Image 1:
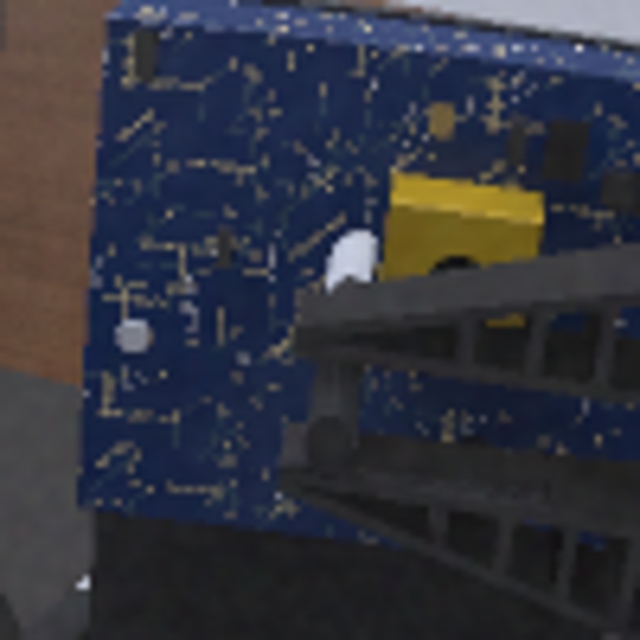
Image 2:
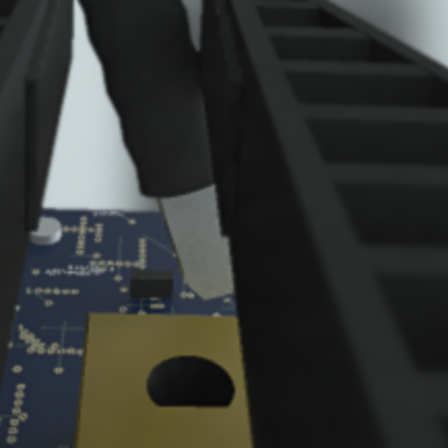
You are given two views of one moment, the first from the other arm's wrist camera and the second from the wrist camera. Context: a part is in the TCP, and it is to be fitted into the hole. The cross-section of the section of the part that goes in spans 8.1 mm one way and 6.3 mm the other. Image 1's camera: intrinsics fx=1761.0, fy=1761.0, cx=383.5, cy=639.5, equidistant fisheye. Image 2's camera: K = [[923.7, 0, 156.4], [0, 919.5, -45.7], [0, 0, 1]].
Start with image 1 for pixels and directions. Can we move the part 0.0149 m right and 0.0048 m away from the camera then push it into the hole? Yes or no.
No. Swing the part's back end 19° towards the camera, pivoting on its tip. Then make that move, and guide it straight in.
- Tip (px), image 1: (360, 246)
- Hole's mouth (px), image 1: (457, 283)
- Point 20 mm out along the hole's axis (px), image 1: (457, 327)
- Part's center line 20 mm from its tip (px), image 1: (347, 328)
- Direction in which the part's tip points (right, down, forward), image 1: [0.08, -0.74, 0.66]
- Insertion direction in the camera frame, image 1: [0.04, -0.50, 0.87]
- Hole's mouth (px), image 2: (190, 386)
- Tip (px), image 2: (221, 287)
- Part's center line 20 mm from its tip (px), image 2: (175, 142)
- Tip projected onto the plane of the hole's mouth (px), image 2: (220, 294)
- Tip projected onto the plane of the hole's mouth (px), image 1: (360, 244)
